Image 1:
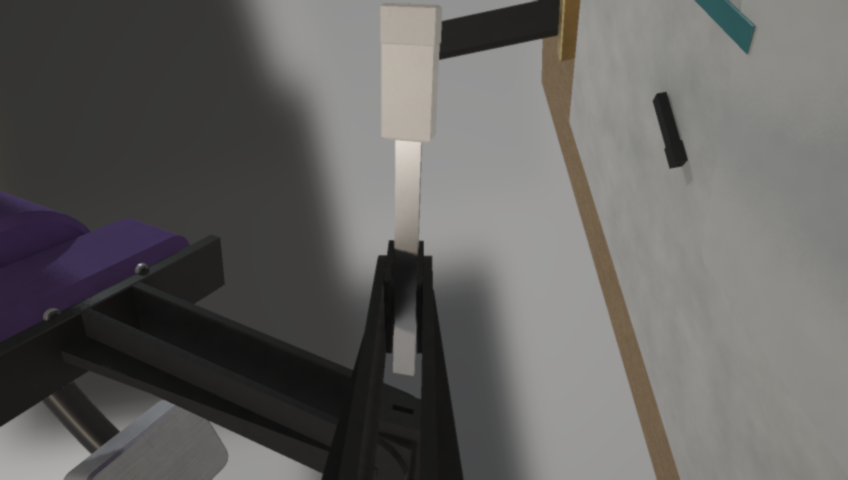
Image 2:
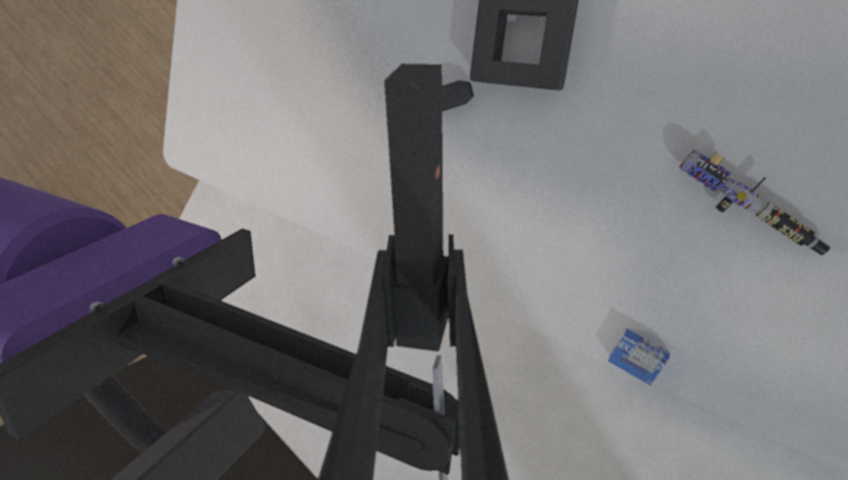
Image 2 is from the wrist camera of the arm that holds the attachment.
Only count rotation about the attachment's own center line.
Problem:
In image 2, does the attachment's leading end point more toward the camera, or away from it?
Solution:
Away
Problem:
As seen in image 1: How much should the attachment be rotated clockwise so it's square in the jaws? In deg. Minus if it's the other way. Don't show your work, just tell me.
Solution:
11
